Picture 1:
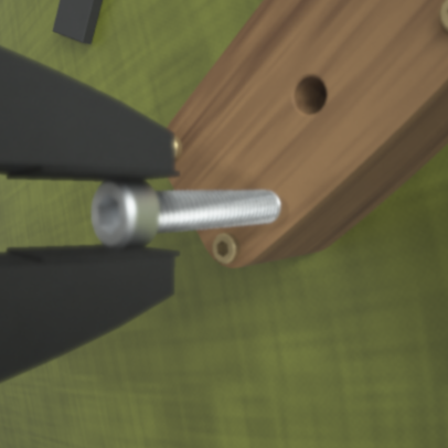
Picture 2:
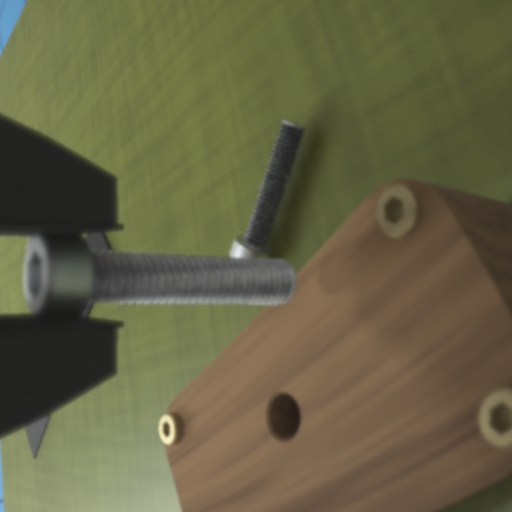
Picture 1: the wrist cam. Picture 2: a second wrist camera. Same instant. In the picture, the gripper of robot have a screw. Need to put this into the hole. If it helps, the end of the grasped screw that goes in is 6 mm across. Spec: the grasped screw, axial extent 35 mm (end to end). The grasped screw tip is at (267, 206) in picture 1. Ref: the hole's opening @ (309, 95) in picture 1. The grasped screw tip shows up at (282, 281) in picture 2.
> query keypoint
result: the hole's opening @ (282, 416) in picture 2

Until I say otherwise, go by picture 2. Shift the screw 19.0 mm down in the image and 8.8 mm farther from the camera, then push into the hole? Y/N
Yes. It's already straight, so go ahead.
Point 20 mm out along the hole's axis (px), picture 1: (242, 76)
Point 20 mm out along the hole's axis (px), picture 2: (170, 431)
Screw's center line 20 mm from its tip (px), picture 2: (154, 278)
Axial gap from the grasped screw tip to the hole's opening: 6.9 mm
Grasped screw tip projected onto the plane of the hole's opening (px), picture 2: (317, 282)
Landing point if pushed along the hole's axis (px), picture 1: (288, 205)
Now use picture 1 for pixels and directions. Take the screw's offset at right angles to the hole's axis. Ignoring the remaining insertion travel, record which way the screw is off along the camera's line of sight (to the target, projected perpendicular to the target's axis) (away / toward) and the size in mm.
Away, 2.2 mm
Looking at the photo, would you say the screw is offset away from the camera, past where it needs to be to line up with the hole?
Yes
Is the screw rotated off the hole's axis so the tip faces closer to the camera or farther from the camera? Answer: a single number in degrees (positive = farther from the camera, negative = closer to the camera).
0
